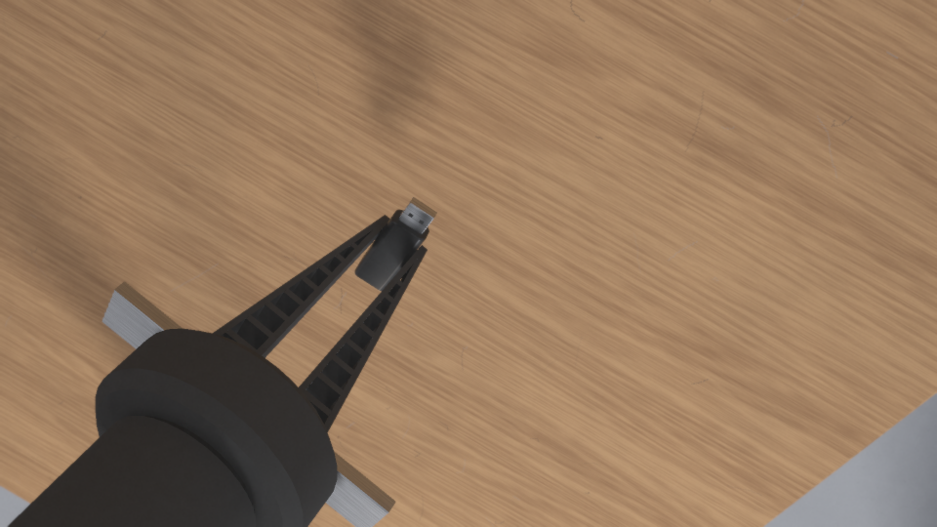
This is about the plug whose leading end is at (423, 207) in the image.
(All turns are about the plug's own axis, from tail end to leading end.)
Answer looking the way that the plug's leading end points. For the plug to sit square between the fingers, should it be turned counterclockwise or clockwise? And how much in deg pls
counterclockwise, 9 deg
